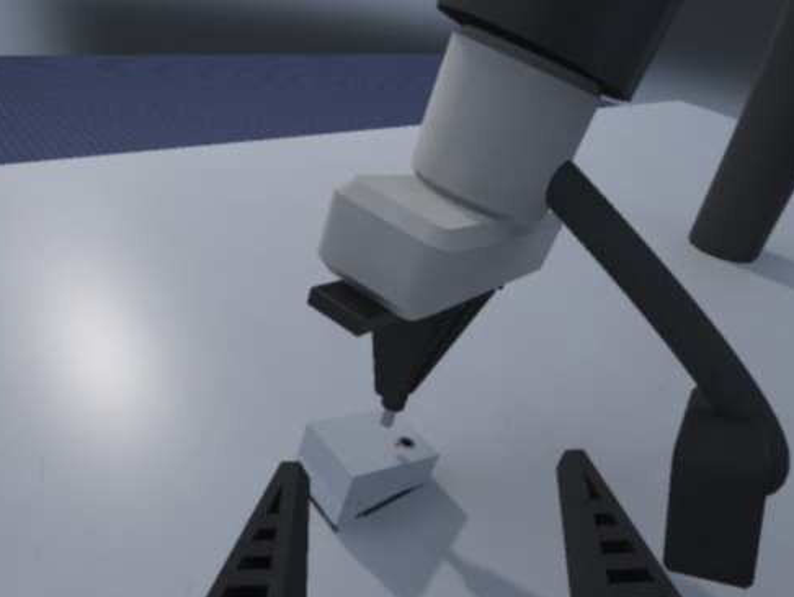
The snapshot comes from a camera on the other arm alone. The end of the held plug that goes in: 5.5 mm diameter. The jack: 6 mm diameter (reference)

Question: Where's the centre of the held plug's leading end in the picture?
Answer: (385, 424)

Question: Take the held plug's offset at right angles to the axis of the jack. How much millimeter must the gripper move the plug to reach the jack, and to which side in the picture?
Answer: 11.4 mm to the right

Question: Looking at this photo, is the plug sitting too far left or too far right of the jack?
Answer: It's sitting too far left.

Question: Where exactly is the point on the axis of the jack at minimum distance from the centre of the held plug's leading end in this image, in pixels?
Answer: (412, 428)

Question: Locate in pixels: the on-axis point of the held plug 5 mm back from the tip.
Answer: (388, 415)

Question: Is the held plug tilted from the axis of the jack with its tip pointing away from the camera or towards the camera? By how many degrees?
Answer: Can't tell exactly from this view: probably between 1 degree towards and 30 degrees away. I'd look again from closer, or from another side.

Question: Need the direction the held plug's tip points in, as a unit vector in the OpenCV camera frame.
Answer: [-0.32, 0.79, 0.52]

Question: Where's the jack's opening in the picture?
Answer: (406, 442)

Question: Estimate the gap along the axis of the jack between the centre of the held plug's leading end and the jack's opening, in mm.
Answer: 8.1

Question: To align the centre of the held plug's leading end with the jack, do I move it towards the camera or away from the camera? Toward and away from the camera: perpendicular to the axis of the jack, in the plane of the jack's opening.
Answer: Away

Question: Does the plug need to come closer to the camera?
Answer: No.

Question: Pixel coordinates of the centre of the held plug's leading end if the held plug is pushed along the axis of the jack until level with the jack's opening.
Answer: (379, 439)

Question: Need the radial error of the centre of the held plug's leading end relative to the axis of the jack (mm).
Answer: 12.7
